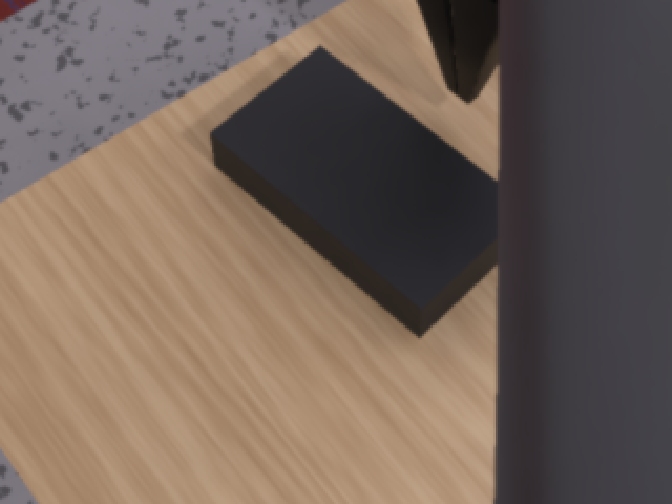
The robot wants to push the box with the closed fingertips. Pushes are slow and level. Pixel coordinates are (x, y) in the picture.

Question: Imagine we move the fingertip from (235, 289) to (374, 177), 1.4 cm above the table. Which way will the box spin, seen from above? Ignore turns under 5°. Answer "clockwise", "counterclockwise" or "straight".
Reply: straight
